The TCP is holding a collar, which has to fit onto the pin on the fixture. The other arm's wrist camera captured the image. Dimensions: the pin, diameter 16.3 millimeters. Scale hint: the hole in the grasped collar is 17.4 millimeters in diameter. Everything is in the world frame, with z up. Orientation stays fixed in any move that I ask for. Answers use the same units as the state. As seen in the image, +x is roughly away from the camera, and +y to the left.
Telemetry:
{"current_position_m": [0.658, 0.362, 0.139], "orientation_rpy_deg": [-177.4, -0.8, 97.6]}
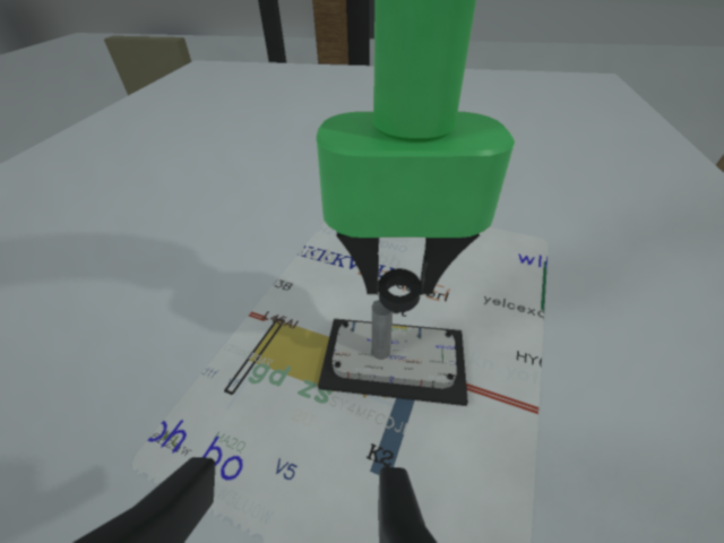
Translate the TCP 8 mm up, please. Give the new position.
[0.658, 0.362, 0.147]
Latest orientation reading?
[-177.4, -0.8, 97.6]
